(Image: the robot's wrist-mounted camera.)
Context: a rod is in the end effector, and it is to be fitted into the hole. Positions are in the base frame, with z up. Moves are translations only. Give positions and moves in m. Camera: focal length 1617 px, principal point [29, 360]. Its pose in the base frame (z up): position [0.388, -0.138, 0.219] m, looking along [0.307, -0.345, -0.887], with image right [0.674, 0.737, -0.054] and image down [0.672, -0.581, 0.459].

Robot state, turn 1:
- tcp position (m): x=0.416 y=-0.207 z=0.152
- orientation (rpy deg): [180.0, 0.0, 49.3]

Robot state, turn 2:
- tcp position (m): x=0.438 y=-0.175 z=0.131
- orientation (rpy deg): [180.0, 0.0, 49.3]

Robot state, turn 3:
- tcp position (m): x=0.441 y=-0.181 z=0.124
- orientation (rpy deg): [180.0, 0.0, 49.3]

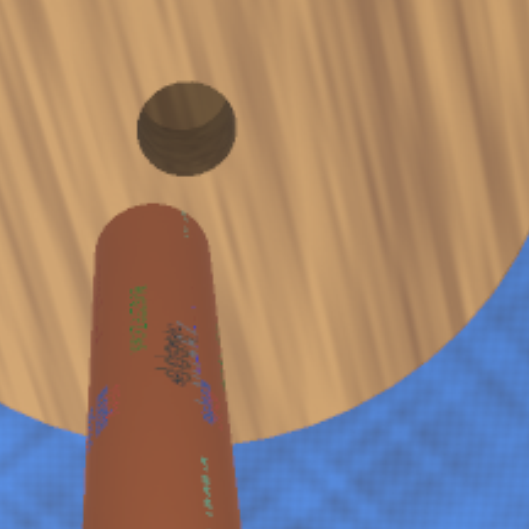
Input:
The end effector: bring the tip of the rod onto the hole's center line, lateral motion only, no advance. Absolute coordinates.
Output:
x=0.445 y=-0.178 z=0.124

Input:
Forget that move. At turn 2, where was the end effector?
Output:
x=0.438 y=-0.175 z=0.131

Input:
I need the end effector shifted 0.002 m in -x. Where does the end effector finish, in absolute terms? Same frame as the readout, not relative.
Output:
x=0.439 y=-0.181 z=0.124

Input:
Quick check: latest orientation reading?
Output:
[180.0, 0.0, 49.3]
